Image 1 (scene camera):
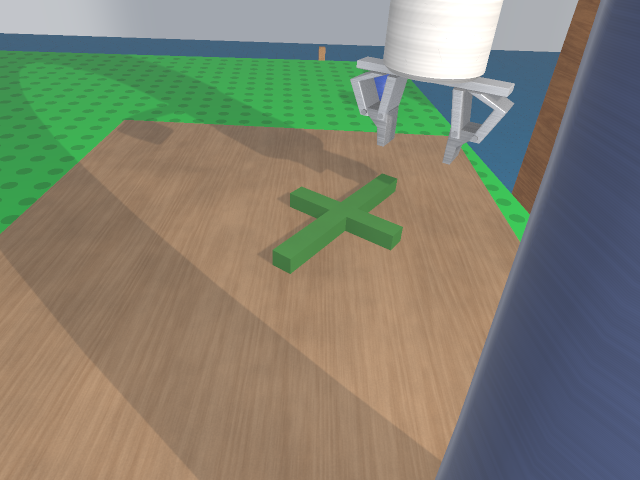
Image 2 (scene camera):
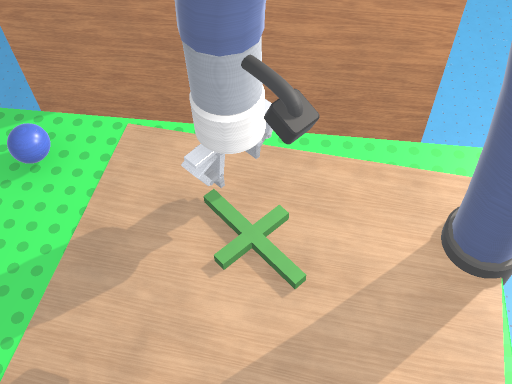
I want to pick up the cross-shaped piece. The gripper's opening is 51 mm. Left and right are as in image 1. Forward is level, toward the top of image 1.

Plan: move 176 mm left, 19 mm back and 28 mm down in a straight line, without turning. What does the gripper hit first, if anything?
Nothing
